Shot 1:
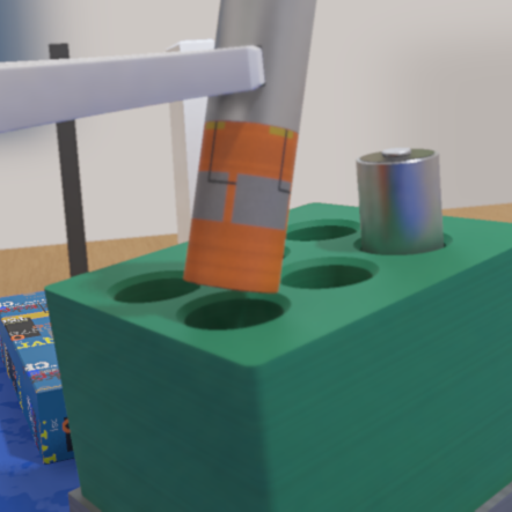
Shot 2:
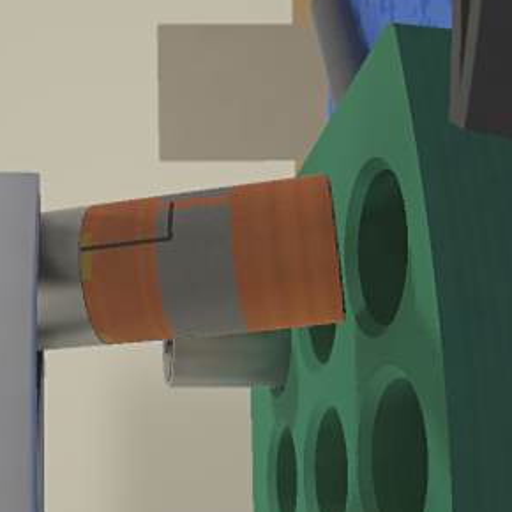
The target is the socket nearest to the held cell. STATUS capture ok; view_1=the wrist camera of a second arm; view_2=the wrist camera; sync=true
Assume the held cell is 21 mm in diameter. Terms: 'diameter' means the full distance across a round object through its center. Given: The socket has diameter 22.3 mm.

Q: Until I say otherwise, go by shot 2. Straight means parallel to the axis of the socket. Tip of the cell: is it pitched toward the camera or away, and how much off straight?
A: Toward, 18°

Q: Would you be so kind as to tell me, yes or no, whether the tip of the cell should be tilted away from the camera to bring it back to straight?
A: Yes

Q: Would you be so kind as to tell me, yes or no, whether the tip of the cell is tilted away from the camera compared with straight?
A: No

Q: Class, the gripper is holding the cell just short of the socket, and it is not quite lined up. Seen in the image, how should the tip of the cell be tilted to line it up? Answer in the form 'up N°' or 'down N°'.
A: down 8°
